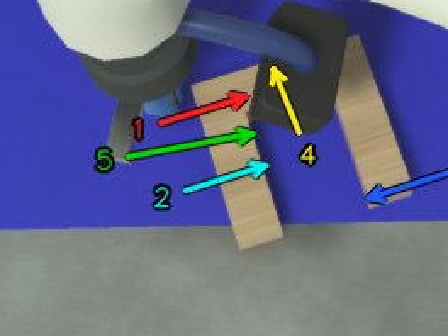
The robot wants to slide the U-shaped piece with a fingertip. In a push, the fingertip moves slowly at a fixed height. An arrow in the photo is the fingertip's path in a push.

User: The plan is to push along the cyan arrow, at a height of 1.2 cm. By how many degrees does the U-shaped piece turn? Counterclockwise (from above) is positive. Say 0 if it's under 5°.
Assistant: 11
